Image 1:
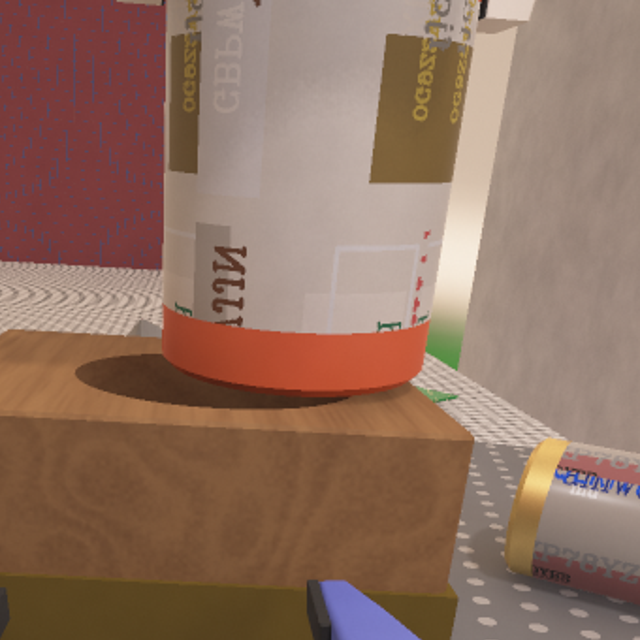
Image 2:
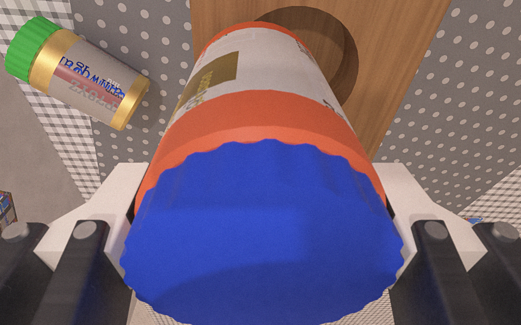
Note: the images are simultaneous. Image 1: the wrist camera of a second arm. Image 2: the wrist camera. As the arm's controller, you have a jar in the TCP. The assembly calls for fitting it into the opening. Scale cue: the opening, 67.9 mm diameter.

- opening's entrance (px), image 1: [215, 377]
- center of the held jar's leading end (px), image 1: [290, 362]
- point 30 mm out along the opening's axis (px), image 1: [223, 245]
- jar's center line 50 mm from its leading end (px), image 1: [309, 135]
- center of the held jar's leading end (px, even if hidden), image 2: [256, 87]
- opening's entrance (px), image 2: [292, 78]
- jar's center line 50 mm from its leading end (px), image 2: [258, 141]
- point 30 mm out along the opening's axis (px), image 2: [297, 109]
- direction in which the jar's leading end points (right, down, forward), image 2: [-0.03, -0.63, 0.78]
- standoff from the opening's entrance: 4 mm
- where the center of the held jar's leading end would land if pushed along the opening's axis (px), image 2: [256, 83]
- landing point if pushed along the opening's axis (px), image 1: [288, 377]
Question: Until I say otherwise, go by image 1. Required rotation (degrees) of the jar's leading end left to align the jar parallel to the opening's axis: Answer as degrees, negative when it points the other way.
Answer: +1
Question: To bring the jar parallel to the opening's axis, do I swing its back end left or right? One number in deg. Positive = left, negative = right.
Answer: -1
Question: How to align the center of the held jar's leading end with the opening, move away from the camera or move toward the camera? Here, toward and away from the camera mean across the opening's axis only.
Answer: toward
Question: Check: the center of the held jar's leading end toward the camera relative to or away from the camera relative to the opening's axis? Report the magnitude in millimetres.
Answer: away, 6 mm
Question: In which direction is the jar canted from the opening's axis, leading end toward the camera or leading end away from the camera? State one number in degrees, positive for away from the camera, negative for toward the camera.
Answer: +4
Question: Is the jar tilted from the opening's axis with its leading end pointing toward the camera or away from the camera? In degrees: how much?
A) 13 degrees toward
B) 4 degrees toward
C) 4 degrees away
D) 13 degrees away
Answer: C
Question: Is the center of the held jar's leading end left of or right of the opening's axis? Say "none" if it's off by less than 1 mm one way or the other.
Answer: right
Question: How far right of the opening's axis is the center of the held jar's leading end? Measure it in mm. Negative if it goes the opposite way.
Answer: +18
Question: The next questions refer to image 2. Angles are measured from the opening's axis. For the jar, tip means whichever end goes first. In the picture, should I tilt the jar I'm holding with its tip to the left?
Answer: No
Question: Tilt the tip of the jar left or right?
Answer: Right
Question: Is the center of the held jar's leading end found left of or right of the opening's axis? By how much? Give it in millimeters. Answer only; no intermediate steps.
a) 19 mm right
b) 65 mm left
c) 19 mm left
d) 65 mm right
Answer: c
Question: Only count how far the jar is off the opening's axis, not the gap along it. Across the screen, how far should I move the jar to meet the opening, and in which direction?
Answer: 19 mm to the right
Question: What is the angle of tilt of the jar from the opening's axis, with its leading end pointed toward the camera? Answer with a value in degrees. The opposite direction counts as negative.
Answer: -4
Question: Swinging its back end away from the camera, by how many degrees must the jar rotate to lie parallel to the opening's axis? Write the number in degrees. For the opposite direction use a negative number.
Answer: +4
